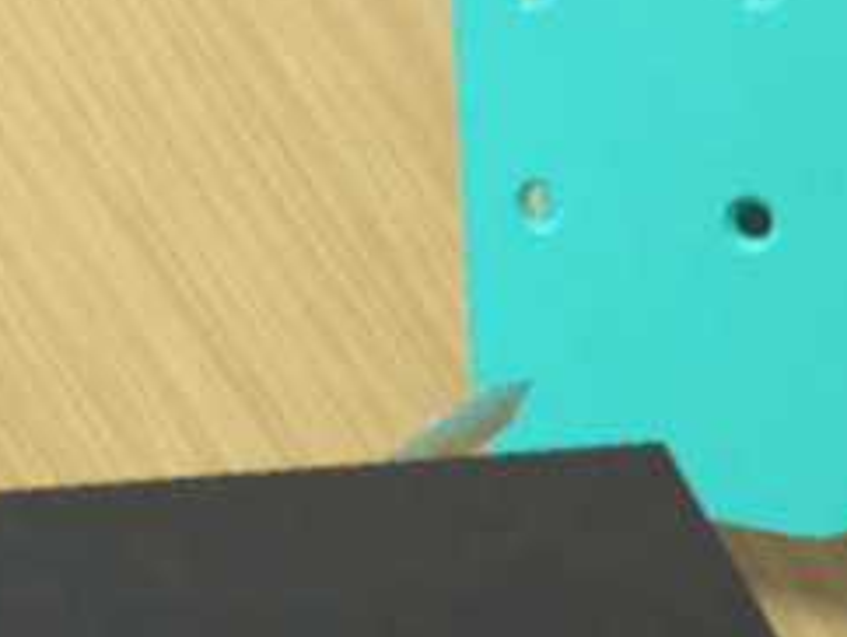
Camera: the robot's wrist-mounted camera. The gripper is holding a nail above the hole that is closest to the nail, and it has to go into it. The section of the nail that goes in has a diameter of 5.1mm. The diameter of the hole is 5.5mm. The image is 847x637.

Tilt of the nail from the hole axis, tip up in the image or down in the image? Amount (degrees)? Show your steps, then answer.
Tip at (528, 382)
20 mm back along its center line: (429, 453)
If it were straight, that would be at (429, 454)
The difference has a component of 0.5 px up in the image
At about 8.95 px/mm, that's 0.5 / 8.95 = 0.1 mm
Its tail end leans asin(0.1 / 20) = 0° that way
Final answer: 0 degrees
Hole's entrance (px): (750, 223)
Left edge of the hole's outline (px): (730, 219)
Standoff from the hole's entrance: 59.9 mm
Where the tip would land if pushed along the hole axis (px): (749, 223)
